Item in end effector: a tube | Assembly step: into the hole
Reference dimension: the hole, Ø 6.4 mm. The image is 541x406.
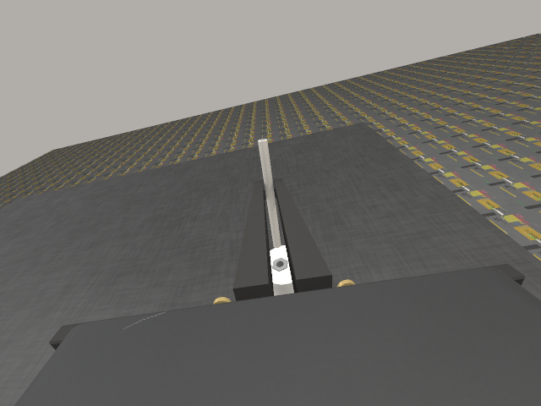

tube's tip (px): (277, 245)
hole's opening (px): (279, 263)
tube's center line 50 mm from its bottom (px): (269, 188)
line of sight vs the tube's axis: 52.8°
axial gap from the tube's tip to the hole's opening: 19.2 mm
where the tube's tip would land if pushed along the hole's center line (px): (281, 261)

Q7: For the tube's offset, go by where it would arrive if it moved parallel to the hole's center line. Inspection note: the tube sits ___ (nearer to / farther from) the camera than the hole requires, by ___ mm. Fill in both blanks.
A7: Farther from, 1.9 mm

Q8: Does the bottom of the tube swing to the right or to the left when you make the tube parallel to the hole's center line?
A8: right

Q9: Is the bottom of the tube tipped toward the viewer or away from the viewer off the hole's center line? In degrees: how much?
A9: toward, 6.8°

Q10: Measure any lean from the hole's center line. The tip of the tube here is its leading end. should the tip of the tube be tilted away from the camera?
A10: yes
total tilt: 9.2°
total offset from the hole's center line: 2.8 mm
